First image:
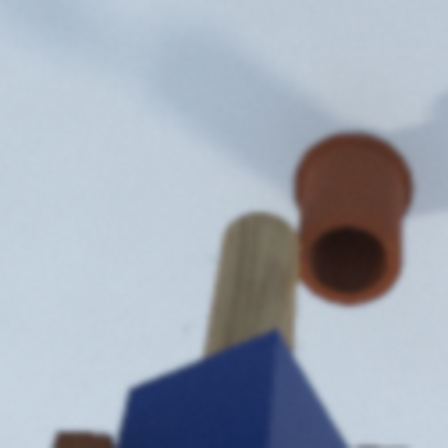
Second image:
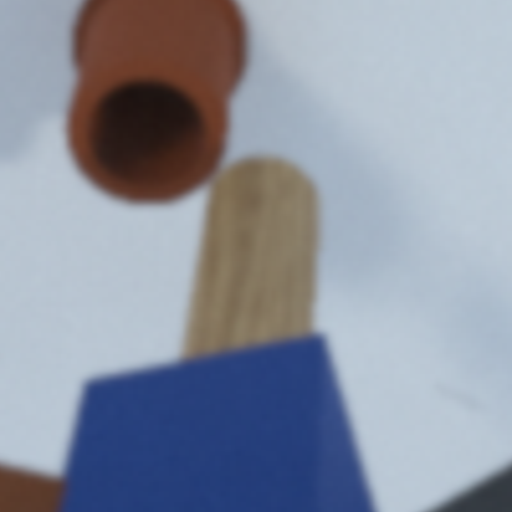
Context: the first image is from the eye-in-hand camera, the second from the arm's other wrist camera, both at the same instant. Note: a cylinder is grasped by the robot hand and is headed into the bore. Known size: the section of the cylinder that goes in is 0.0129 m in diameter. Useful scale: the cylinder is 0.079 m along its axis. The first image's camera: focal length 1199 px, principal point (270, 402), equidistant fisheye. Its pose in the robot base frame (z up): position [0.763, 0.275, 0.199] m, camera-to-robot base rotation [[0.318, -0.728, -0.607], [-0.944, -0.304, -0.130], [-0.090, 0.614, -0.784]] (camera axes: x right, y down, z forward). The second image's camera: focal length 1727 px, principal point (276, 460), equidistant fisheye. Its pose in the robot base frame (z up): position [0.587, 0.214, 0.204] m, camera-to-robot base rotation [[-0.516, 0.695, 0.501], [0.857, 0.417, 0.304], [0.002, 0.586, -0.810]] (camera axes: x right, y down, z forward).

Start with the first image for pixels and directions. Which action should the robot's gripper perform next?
Tilt the cylinder's tail end 2.4° to the left, pivoting on its tip. Shift the cylinder 14.7 mm to the right and 3.0 mm away from the viewer. Then guide it straight in.
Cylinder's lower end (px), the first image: (260, 246)
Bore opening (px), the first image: (348, 260)
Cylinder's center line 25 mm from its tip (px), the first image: (251, 329)
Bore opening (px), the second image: (146, 133)
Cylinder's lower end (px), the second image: (263, 206)
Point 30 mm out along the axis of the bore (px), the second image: (127, 264)
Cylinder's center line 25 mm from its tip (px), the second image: (250, 324)
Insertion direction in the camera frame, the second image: [0.00, -0.59, 0.81]
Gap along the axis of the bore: 3.8 mm
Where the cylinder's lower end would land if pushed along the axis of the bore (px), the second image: (263, 191)
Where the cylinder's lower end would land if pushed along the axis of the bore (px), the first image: (262, 234)
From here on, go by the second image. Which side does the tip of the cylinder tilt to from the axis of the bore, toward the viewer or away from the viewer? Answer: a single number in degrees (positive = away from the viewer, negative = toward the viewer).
-1.0
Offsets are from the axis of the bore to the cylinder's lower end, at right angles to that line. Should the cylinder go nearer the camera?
Yes
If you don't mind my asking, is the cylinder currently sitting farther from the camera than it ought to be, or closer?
farther
